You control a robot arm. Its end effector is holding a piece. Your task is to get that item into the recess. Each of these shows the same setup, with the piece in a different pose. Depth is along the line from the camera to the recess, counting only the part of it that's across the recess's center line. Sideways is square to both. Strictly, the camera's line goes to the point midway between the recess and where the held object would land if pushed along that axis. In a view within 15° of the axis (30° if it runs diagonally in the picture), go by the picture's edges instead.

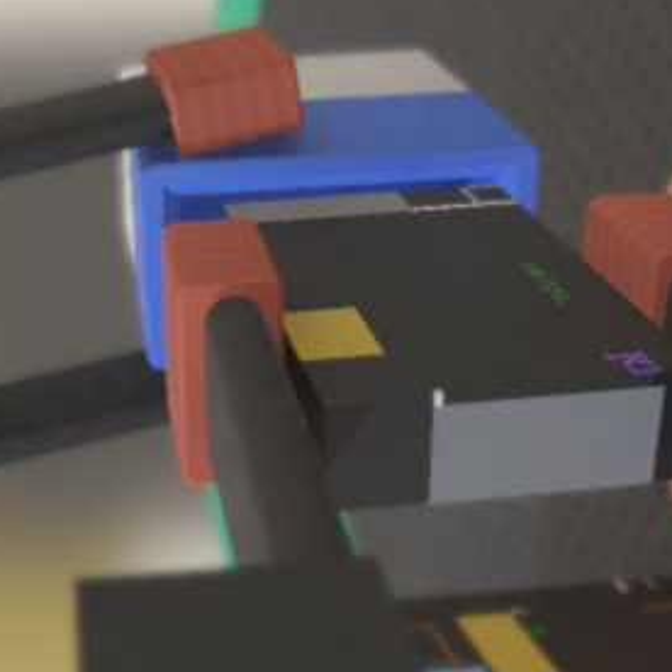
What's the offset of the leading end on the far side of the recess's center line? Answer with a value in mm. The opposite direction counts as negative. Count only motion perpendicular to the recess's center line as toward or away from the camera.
-5
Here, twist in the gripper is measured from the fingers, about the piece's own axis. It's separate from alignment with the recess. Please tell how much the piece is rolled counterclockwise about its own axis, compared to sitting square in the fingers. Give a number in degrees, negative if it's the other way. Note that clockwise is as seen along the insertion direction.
0.0
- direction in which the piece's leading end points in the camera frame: [-0.11, -0.39, 0.91]

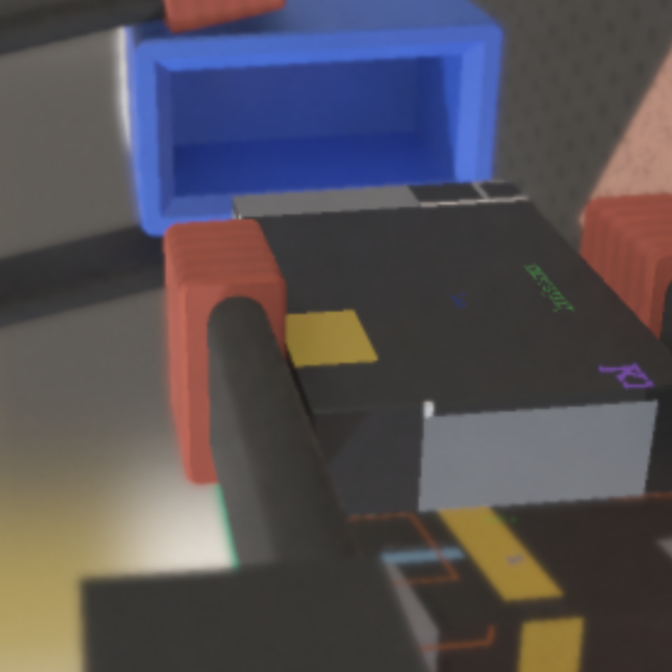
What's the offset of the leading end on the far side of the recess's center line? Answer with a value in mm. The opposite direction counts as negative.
2
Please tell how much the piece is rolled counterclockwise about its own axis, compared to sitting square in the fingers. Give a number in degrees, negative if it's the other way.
0.0
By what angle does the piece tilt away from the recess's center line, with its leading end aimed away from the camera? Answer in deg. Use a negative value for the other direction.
-0.1
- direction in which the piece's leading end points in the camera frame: [-0.07, -0.43, 0.90]

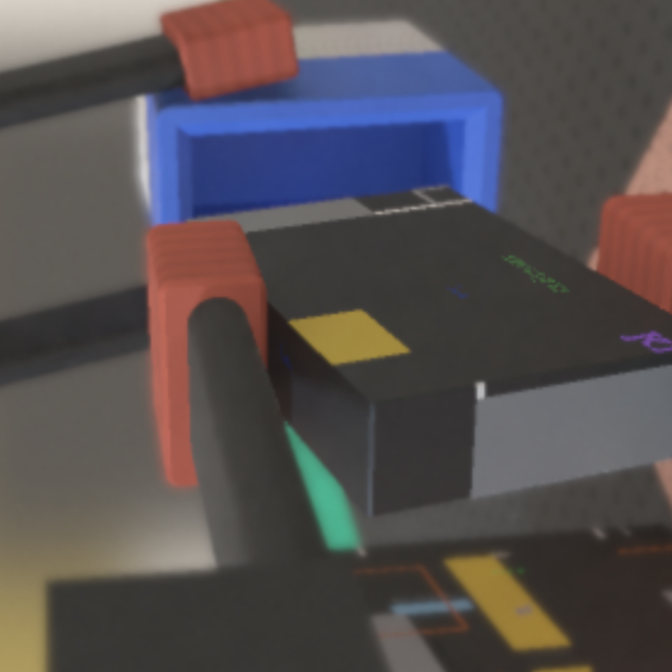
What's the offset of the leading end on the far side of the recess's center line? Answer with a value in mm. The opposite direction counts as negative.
-8
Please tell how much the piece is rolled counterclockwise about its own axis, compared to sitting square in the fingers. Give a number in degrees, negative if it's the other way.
0.1
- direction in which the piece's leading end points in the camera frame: [-0.27, -0.35, 0.90]

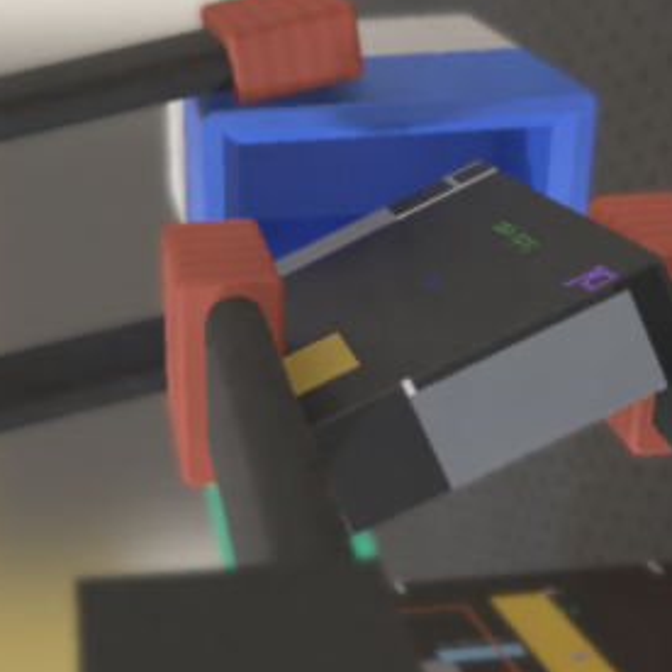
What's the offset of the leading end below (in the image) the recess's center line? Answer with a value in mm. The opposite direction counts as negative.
2
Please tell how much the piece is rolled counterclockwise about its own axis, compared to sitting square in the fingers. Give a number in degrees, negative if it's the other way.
23.7
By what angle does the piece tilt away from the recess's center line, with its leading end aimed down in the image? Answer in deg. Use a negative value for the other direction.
7.5
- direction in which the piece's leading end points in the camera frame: [-0.05, -0.26, 0.96]

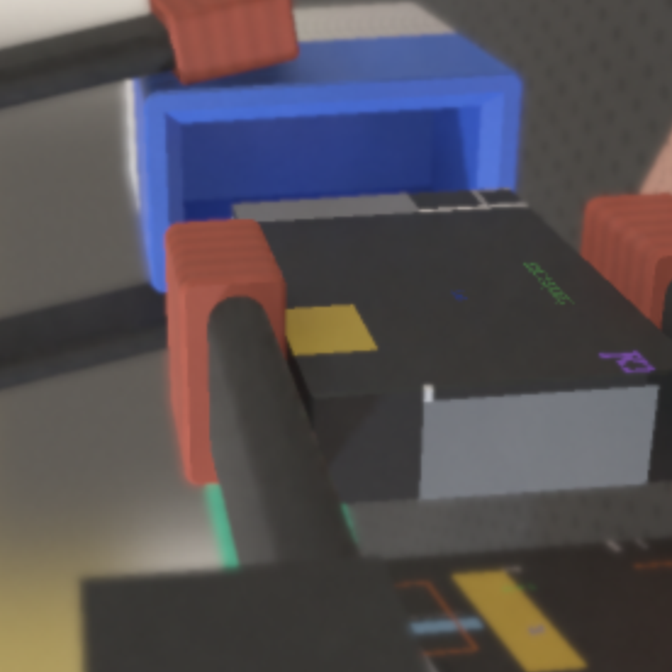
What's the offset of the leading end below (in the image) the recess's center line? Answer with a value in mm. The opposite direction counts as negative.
0
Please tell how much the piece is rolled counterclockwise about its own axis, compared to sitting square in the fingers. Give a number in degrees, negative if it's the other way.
0.0
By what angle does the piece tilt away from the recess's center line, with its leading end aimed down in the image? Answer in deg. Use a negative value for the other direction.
0.0
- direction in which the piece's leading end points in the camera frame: [-0.07, -0.38, 0.92]

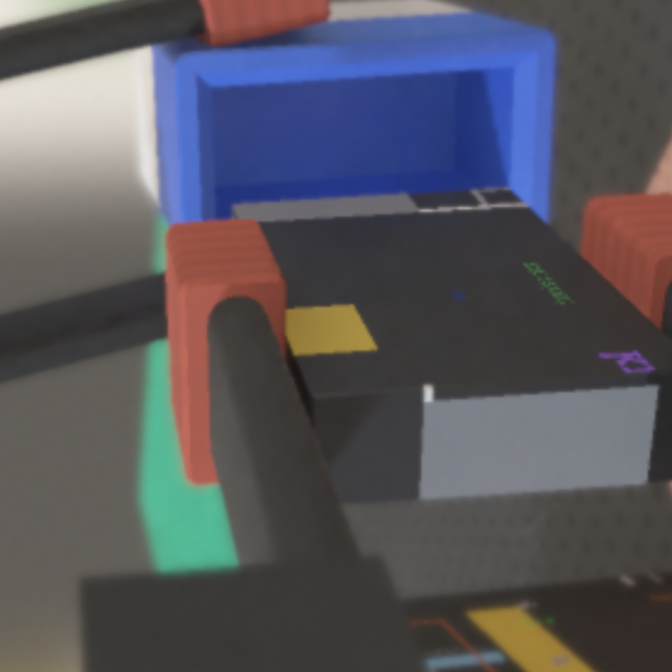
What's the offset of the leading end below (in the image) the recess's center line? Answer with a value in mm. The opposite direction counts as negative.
7
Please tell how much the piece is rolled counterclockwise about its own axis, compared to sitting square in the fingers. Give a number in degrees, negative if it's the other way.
0.0
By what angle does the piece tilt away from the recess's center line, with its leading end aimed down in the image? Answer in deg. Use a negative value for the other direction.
-5.1
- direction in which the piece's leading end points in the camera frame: [-0.07, -0.38, 0.92]

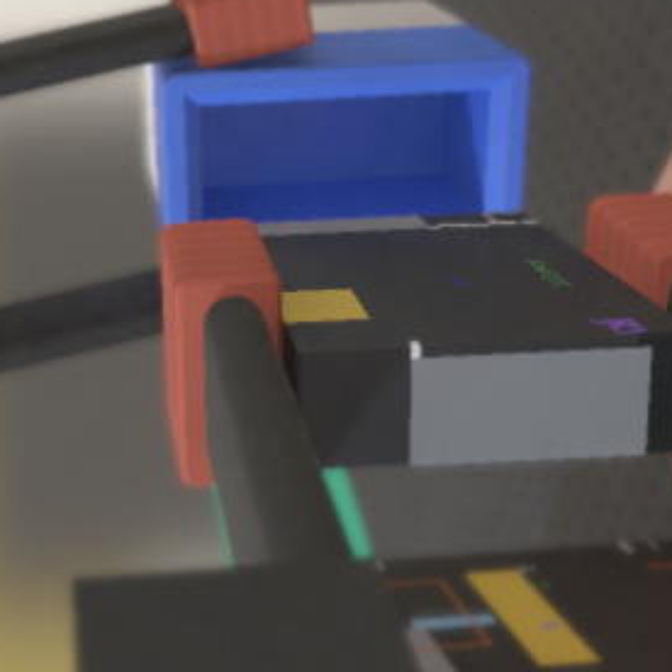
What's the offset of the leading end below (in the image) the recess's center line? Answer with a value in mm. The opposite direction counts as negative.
4
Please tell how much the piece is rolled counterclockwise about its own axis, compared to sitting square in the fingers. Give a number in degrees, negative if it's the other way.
-0.2
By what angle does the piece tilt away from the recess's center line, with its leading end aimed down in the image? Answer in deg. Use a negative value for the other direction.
5.8
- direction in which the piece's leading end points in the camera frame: [-0.01, -0.26, 0.96]

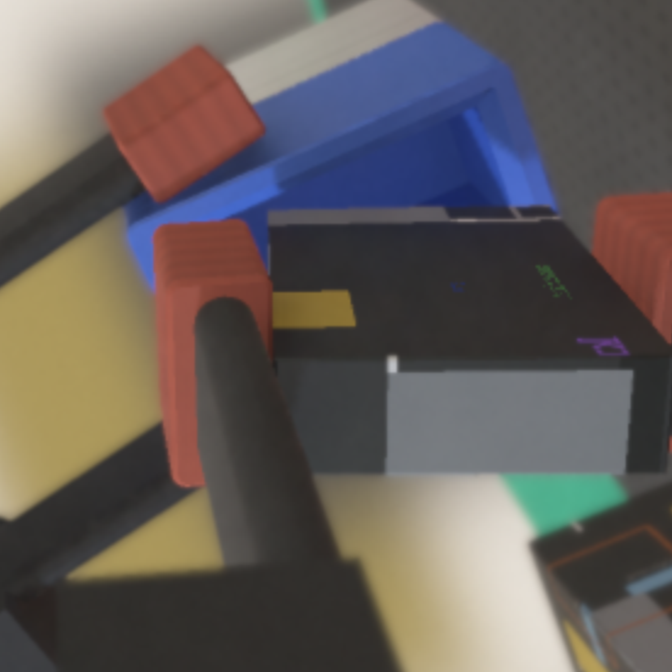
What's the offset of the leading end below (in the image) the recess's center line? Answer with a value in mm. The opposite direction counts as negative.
-1
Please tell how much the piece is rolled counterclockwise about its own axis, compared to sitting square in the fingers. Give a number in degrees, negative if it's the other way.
-0.3
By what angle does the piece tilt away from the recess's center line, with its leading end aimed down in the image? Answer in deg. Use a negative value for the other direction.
4.1
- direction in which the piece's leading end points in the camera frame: [0.08, -0.32, 0.95]
